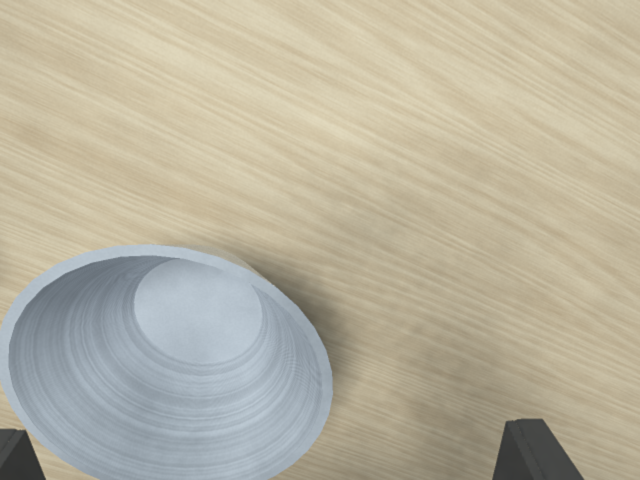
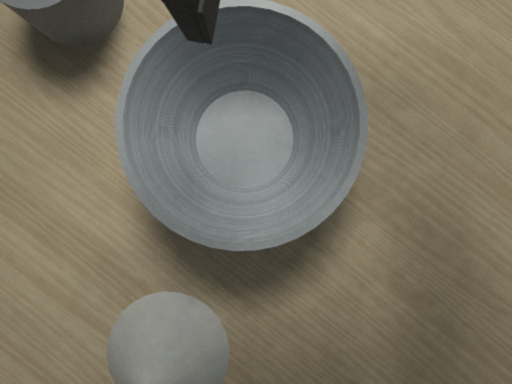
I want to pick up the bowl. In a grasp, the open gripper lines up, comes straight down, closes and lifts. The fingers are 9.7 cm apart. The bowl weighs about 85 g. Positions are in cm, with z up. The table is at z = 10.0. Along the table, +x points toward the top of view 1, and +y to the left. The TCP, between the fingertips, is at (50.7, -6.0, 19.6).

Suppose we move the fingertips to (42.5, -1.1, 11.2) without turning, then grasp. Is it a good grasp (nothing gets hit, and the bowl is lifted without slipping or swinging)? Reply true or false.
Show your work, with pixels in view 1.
Open fingertips: (79, 428) and (293, 424)
Their height above the table: 1.2 cm
Way in: clear.
The fingers overlap it by 3.6 cm from their tips.
They meet a corner or a slope.
That's too steep for friction to hold.
Answer: false

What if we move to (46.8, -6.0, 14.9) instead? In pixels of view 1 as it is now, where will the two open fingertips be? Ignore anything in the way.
(145, 424) and (427, 419)
